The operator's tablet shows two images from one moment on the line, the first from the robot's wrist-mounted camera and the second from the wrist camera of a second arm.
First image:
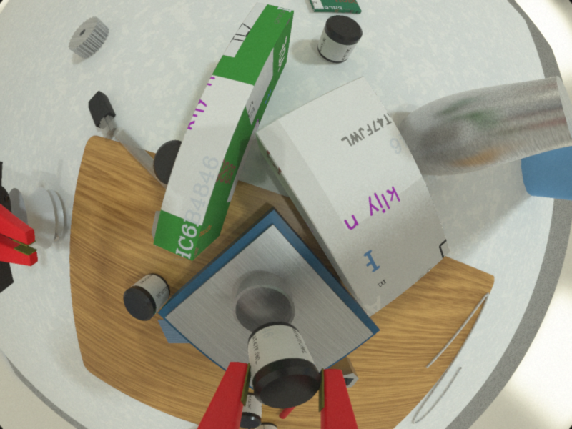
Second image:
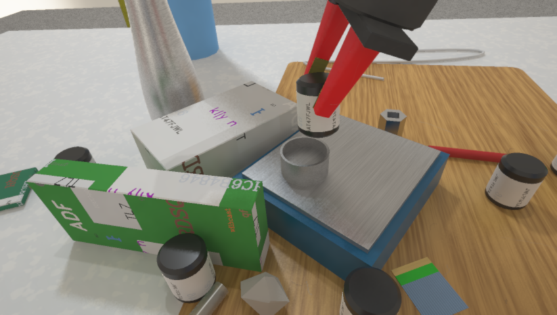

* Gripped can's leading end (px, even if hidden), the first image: (274, 340)
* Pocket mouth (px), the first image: (263, 312)
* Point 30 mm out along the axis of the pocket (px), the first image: (261, 351)
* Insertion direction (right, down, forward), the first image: [-0.07, -0.11, 0.99]
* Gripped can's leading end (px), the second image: (318, 130)
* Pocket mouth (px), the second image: (304, 150)
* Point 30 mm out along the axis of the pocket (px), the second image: (304, 108)
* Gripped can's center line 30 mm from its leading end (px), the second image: (318, 82)
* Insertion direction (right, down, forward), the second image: [0.05, 0.77, 0.63]
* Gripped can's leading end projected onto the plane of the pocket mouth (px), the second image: (317, 144)
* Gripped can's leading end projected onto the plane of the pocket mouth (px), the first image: (273, 327)
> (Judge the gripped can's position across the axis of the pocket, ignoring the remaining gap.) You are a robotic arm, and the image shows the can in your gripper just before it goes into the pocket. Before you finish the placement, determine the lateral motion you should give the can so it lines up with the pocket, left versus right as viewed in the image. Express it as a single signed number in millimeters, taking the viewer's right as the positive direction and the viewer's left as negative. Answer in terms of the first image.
-5 mm
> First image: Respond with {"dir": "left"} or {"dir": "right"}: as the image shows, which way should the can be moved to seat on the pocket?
{"dir": "left"}
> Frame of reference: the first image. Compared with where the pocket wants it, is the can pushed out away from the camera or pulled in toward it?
Pushed out
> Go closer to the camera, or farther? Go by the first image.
Closer.
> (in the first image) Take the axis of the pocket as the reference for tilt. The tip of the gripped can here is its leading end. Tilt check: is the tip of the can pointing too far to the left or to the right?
left
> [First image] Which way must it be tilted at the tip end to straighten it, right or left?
right
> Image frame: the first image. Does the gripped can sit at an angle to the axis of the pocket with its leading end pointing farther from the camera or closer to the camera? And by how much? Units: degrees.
Farther, 0.3 degrees
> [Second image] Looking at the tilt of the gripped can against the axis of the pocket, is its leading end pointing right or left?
Right
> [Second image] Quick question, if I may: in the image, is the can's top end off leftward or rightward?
It is off 2.0° leftward.
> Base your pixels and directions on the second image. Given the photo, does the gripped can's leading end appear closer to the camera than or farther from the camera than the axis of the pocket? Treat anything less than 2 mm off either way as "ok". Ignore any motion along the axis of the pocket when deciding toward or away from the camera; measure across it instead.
Farther
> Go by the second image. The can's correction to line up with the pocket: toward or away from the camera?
Toward
